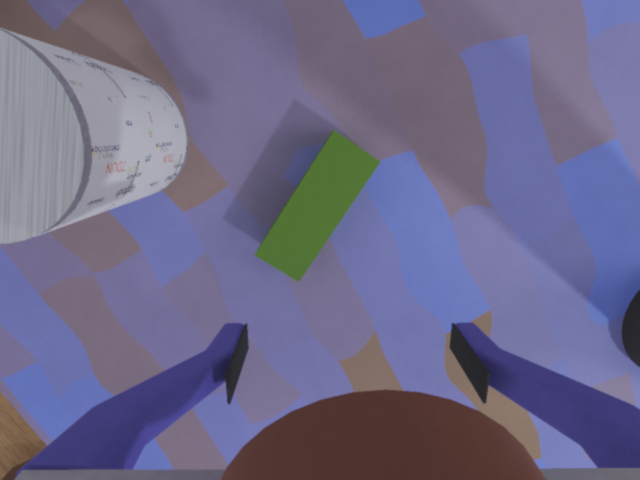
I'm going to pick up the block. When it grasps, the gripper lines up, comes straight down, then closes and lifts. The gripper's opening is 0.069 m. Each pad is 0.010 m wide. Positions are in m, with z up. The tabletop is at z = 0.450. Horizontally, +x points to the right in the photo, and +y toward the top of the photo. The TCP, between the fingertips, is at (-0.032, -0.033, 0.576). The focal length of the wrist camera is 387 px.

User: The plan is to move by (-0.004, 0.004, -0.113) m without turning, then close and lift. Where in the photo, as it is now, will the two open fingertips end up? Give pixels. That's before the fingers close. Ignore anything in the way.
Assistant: (273, 238) and (385, 238)

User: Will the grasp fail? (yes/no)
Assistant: yes
